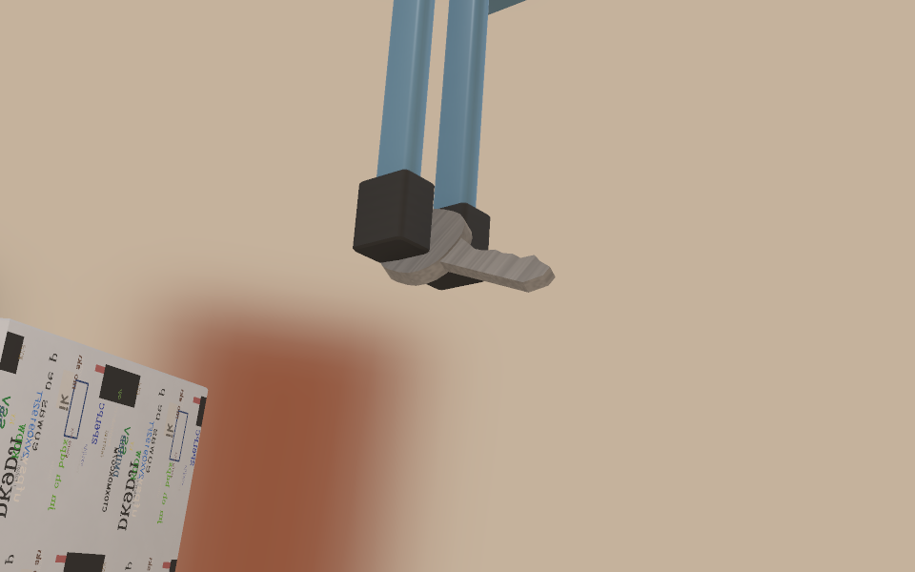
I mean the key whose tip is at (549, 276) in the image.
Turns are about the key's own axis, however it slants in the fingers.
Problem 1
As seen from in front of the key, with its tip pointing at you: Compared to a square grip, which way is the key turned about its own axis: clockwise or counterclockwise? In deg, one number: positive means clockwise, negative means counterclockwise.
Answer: +27
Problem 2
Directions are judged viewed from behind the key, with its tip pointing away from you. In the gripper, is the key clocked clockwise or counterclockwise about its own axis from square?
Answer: Counterclockwise
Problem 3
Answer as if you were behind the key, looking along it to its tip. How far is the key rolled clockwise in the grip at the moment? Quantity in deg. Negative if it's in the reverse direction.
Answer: -27
